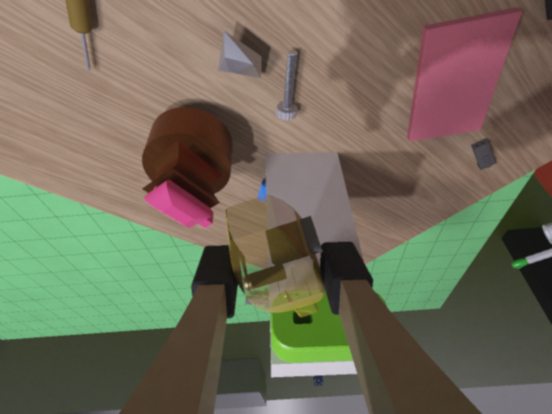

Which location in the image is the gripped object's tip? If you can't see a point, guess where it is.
(307, 308)

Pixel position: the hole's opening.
(302, 317)

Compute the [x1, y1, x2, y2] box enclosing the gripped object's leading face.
[297, 299, 318, 317]

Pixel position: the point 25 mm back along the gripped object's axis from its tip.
(294, 286)

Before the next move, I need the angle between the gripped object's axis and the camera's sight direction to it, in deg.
21

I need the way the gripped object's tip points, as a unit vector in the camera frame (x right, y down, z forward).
[0.27, 0.55, 0.79]

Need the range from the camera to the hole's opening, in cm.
16.7 cm

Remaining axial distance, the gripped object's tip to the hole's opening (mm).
21 mm

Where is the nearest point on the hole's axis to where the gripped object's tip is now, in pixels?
(305, 297)

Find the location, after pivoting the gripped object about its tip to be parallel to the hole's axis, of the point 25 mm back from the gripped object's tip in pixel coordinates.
(313, 279)

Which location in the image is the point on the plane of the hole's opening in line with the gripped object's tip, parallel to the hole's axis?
(304, 327)

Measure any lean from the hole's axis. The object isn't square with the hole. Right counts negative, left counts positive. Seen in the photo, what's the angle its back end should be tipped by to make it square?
-14°

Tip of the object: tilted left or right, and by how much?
Right by 14°

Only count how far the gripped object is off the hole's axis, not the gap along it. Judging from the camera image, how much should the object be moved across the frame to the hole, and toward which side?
2 mm toward the left

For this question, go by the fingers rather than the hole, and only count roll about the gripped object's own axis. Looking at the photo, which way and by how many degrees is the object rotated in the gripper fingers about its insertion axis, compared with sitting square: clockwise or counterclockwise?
counterclockwise, 9°

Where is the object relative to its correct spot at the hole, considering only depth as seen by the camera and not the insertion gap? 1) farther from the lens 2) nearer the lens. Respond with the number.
2

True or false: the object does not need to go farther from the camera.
False

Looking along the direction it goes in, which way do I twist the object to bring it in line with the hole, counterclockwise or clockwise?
Twist it 8° clockwise.

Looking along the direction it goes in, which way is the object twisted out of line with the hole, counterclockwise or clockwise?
It's twisted 8° counterclockwise out of line.

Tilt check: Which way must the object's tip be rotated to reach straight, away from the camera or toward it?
The tip must be rotated 9° toward the camera.

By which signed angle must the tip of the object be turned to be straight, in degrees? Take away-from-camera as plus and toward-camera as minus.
-9°
